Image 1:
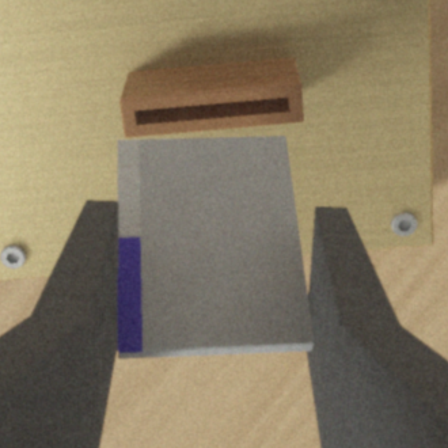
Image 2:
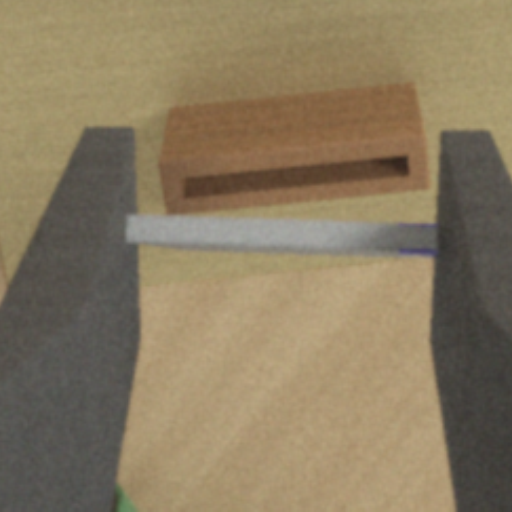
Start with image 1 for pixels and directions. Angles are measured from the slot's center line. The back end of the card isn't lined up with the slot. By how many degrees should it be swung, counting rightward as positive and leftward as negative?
-5°
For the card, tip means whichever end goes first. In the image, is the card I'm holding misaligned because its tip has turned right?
No
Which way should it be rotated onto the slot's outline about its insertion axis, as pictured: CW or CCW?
CCW
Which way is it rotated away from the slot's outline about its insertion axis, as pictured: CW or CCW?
CW
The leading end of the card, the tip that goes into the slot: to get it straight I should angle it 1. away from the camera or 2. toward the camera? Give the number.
1
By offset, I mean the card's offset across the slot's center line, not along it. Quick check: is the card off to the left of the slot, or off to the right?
It's off to the left.
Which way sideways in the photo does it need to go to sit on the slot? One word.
right
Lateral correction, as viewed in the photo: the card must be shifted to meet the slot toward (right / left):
Right
